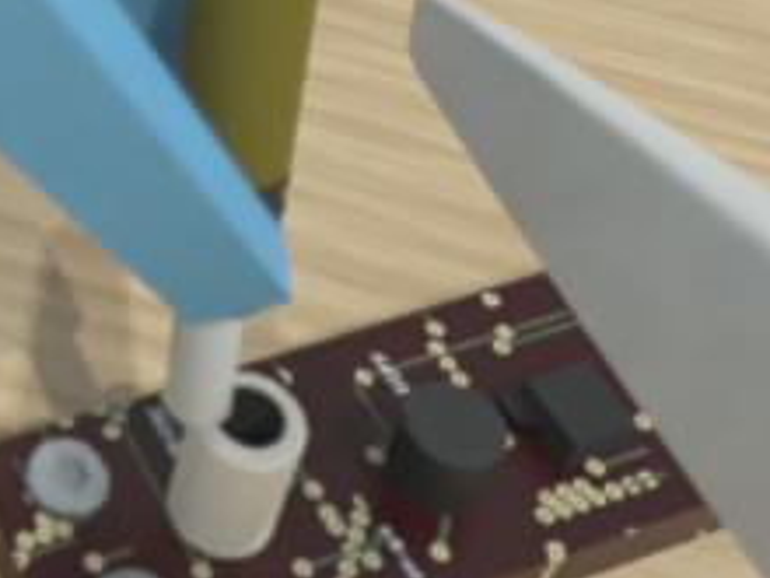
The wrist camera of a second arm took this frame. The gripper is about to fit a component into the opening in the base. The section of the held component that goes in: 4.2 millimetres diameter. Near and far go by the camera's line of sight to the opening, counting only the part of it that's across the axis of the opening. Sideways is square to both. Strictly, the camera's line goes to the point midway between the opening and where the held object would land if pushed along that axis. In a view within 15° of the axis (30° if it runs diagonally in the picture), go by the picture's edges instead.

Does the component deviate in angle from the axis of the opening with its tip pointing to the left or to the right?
Right
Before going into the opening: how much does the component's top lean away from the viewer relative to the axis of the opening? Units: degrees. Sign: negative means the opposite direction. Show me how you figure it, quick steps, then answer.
If it were straight, the component would be seen about 34° from end-on
It's seen about 44° from end-on
Its top leans 44 - 34 = 10° away from the viewer, so its tip points toward the viewer
So: 10
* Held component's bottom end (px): [196, 402]
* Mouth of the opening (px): [250, 417]
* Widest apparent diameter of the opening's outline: 78 px
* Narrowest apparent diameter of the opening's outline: 60 px
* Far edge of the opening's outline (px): [258, 388]
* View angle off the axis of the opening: 34°
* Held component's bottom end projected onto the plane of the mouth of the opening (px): [193, 411]
